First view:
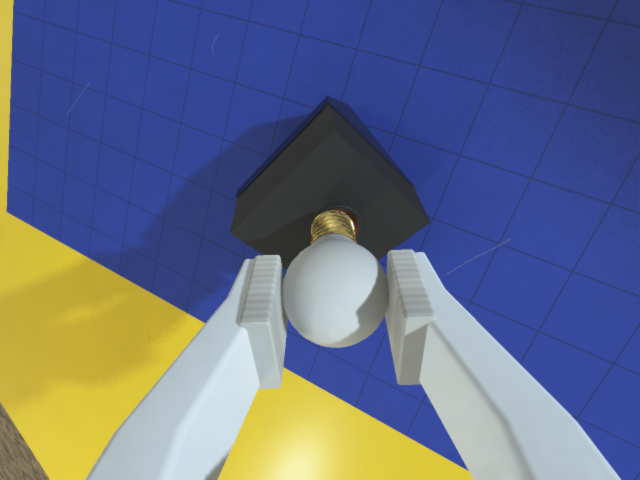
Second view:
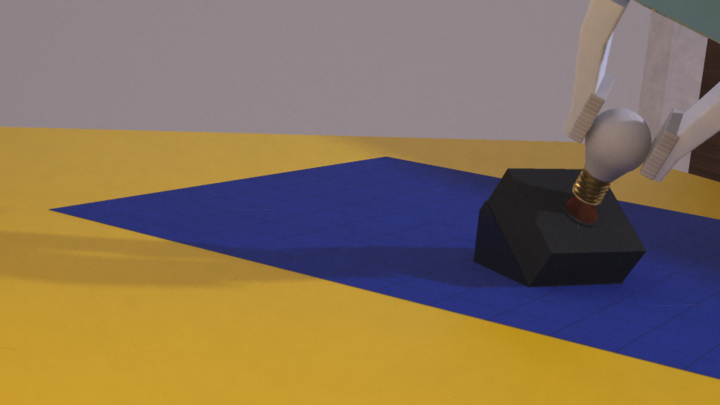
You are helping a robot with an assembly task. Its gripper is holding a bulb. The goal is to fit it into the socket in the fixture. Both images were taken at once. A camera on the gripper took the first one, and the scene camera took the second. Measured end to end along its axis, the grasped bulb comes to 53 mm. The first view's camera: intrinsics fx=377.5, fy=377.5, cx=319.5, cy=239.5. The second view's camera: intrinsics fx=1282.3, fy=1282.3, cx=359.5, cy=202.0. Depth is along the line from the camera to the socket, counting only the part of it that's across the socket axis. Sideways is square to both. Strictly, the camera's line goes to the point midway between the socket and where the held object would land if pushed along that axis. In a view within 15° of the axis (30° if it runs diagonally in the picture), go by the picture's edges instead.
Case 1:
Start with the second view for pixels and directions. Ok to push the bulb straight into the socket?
No. Tilt the bulb's rear end 4 deg right and 4 deg to the near side, pivoting on its leading end. Shift the bulb 2.7 mm right and 4.4 mm to the near side. Then push it straight in.
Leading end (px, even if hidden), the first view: [332, 227]
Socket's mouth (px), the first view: [337, 227]
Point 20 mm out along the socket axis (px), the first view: [342, 260]
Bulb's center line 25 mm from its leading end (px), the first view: [334, 268]
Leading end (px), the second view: [586, 195]
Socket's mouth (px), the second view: [582, 209]
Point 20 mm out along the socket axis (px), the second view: [600, 183]
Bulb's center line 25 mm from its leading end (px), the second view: [607, 159]
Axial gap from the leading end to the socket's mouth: 5.9 mm
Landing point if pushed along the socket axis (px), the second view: [580, 202]
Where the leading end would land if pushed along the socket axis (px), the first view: [331, 218]
